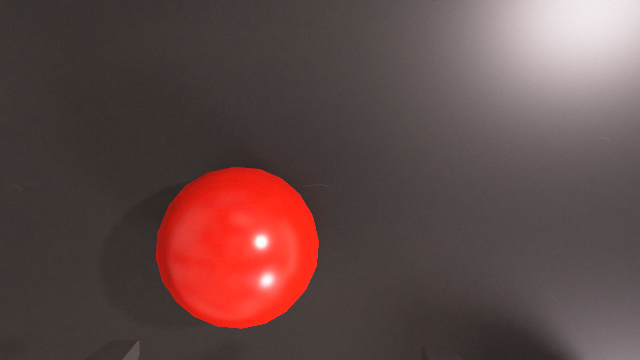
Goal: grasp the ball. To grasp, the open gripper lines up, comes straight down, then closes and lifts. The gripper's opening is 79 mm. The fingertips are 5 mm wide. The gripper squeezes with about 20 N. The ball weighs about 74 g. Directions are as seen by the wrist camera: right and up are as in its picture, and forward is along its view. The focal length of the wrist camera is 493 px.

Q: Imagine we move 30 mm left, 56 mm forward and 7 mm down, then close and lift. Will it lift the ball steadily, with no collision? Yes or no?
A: No
